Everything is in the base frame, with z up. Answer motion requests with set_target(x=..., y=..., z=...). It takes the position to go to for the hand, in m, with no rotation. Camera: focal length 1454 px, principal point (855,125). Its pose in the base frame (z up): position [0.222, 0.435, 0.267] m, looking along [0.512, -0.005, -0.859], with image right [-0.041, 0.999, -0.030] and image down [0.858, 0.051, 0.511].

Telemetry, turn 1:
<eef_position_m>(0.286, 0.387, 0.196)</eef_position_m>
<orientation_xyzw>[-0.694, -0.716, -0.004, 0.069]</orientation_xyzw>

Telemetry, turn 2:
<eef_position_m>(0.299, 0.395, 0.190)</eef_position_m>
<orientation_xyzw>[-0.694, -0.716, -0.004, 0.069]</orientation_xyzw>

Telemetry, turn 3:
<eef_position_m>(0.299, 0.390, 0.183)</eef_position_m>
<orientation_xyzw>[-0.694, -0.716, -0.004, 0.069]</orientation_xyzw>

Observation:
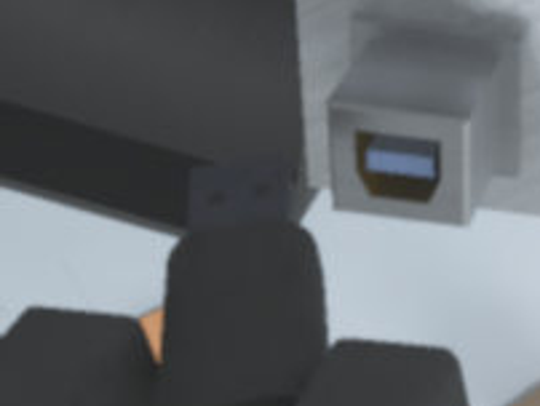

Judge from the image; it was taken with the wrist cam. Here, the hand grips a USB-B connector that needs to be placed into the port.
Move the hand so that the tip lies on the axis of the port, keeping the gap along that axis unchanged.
set_target(x=0.301, y=0.401, z=0.183)
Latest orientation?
[-0.694, -0.716, -0.004, 0.069]
